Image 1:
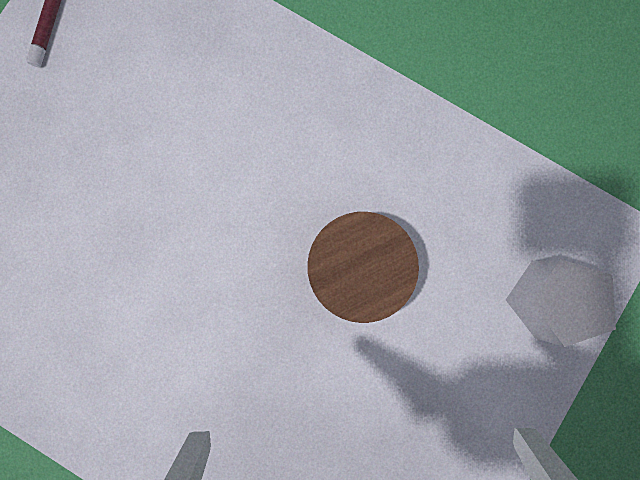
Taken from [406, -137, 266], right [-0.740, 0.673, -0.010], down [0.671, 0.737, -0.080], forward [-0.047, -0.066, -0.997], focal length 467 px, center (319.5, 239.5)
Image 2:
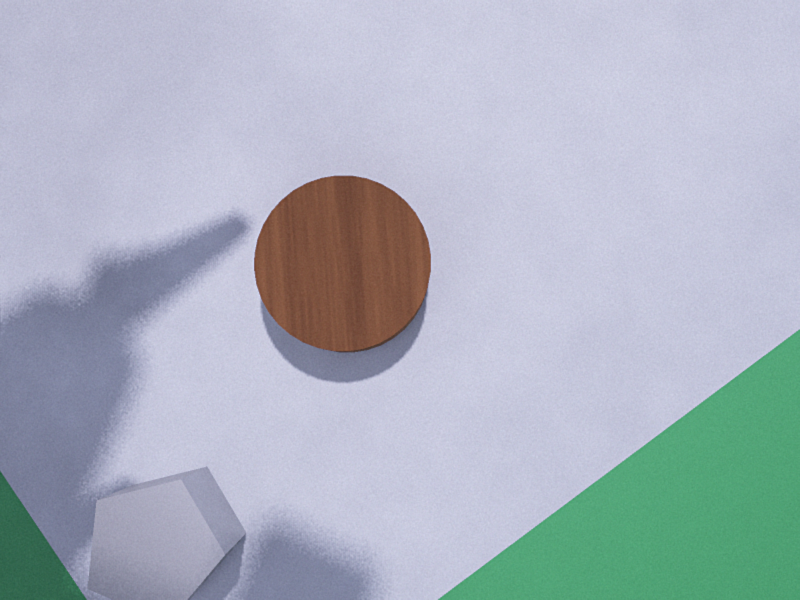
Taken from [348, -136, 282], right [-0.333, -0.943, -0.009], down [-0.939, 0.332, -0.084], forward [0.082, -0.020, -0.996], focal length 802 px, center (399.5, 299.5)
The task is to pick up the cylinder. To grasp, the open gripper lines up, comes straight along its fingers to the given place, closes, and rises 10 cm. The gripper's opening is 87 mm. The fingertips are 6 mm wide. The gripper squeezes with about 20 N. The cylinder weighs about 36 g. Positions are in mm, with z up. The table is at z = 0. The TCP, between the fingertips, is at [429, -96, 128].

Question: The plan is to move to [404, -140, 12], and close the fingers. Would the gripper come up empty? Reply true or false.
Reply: true

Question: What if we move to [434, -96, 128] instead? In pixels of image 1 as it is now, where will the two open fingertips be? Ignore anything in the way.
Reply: [197, 449] and [501, 446]

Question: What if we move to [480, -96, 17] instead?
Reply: [187, 433] and [355, 432]

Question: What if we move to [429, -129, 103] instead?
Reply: [165, 341] and [417, 338]

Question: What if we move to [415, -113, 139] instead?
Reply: [197, 368] and [524, 364]
